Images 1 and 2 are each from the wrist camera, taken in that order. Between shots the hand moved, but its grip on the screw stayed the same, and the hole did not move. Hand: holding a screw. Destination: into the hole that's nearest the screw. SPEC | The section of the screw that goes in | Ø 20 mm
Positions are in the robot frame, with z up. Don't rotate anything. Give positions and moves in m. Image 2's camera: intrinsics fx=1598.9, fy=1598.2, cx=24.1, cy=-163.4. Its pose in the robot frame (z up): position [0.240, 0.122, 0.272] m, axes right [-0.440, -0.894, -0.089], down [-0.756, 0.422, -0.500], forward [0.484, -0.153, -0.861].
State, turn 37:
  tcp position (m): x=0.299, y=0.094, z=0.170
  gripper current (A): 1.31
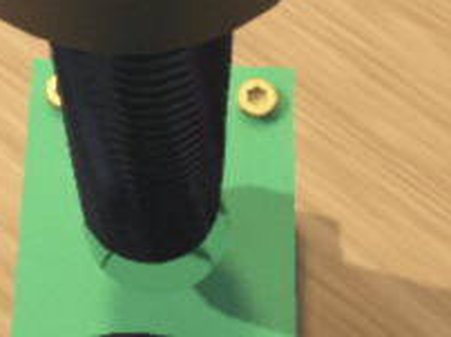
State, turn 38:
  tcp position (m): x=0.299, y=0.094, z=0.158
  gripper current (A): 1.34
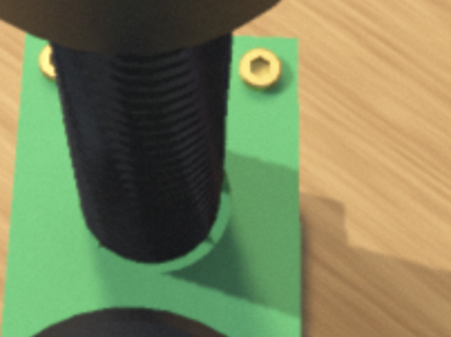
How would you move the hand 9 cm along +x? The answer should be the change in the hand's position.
x=0.090, y=0.000, z=0.000
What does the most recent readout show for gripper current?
1.34 A
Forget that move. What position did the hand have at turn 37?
x=0.299, y=0.094, z=0.170
